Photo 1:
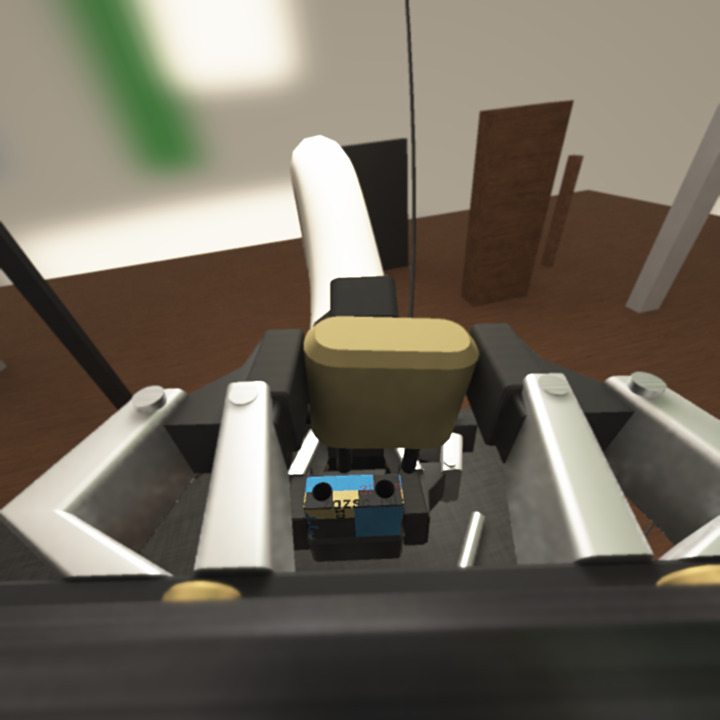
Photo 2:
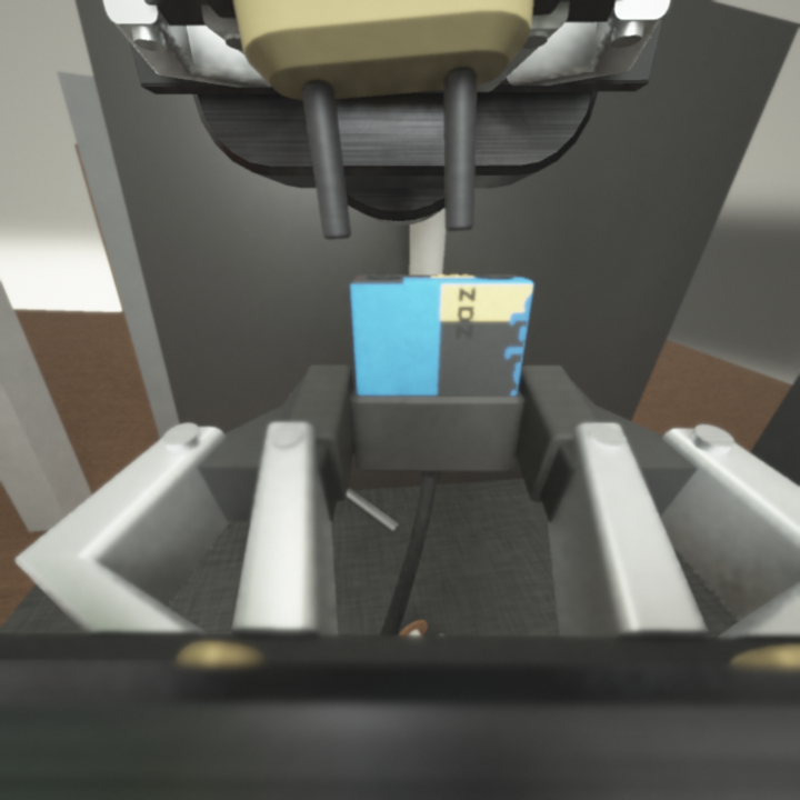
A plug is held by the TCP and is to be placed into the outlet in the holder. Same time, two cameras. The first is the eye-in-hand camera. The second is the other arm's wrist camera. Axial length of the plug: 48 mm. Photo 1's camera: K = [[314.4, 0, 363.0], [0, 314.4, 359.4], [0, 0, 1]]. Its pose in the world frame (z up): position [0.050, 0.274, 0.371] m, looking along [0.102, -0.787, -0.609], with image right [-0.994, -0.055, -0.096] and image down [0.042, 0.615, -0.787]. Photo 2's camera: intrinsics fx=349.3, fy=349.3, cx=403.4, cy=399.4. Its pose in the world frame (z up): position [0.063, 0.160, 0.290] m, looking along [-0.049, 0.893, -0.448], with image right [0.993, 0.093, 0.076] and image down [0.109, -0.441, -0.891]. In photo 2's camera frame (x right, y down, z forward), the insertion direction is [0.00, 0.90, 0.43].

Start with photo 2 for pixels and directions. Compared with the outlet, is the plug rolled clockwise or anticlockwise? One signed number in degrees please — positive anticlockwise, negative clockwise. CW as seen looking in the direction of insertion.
-1
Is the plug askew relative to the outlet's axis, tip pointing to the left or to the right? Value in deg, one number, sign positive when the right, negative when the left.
+4
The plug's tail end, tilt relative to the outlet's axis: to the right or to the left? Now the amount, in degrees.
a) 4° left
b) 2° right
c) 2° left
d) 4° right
a
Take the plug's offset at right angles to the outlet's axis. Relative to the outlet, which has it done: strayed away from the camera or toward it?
toward
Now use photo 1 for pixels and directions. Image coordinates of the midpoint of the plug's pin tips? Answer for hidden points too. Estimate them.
(376, 468)
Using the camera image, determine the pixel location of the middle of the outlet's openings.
(353, 490)
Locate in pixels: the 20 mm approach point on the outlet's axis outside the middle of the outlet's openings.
(350, 450)
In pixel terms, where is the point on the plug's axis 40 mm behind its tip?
(388, 363)
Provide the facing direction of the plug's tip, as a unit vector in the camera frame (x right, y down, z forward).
[-0.04, 0.78, 0.62]
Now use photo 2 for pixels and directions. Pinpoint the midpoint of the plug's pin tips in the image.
(398, 234)
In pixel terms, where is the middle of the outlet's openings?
(439, 277)
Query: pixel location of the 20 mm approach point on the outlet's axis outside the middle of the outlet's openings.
(445, 134)
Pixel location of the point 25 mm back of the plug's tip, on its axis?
(384, 13)
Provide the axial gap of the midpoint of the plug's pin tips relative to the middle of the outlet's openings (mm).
6.7 mm
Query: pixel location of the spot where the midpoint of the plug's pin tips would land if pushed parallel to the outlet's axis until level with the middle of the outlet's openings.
(398, 280)
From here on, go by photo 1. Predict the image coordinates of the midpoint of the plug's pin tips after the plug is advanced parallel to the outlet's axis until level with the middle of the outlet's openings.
(376, 480)
